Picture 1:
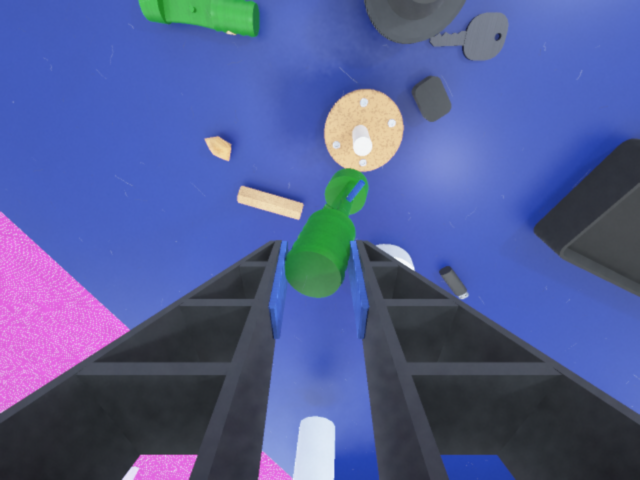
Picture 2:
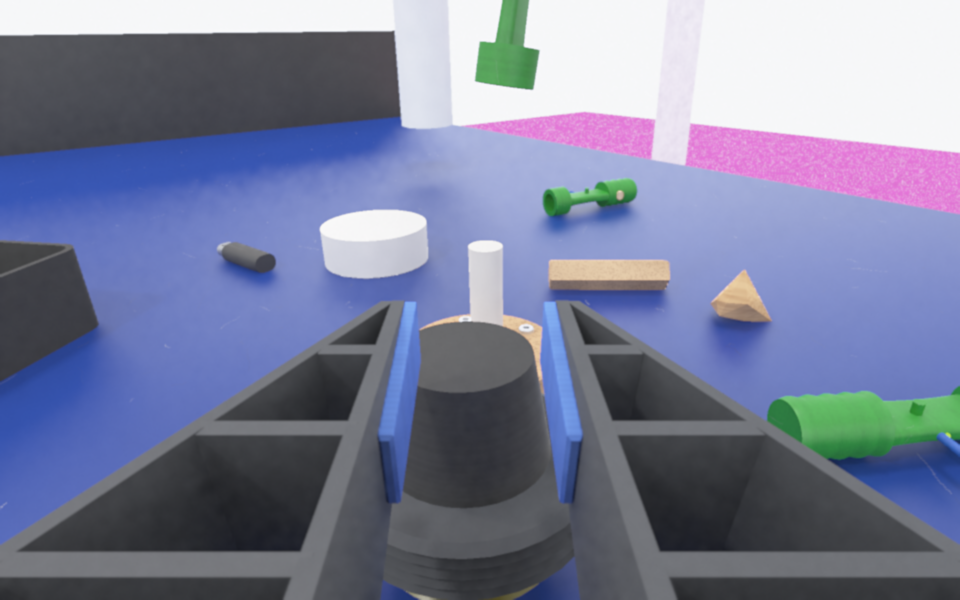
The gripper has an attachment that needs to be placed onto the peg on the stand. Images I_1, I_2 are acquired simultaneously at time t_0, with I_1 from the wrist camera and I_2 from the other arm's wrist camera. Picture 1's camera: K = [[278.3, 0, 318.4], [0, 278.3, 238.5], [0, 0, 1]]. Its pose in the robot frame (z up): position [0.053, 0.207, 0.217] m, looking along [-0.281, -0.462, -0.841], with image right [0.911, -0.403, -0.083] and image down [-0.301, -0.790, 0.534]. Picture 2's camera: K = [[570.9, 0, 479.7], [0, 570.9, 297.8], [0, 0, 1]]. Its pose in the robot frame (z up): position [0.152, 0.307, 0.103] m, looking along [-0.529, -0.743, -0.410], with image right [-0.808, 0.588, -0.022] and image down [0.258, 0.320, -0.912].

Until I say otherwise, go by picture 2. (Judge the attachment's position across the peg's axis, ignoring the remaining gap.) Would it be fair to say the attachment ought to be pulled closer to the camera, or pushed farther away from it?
pulled

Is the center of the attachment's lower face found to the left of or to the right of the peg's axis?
right

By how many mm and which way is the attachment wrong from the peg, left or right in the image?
7 mm right

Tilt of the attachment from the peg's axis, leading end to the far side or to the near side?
near side

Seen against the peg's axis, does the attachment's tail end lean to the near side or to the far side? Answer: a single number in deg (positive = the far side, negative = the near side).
2
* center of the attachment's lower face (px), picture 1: [348, 186]
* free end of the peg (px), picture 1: [362, 146]
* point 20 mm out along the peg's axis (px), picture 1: [364, 155]
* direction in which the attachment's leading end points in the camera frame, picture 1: [0.24, -0.52, 0.82]
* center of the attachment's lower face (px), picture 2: [504, 86]
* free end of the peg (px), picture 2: [485, 246]
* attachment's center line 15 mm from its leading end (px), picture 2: [511, 32]
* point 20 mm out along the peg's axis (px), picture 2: [484, 185]
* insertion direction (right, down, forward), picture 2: [0.02, 0.91, 0.41]
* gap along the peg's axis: 49 mm
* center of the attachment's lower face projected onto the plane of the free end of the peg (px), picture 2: [504, 237]
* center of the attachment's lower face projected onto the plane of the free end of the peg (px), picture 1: [348, 157]

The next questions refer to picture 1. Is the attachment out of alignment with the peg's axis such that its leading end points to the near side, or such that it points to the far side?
far side

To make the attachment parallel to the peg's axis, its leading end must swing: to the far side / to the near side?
near side
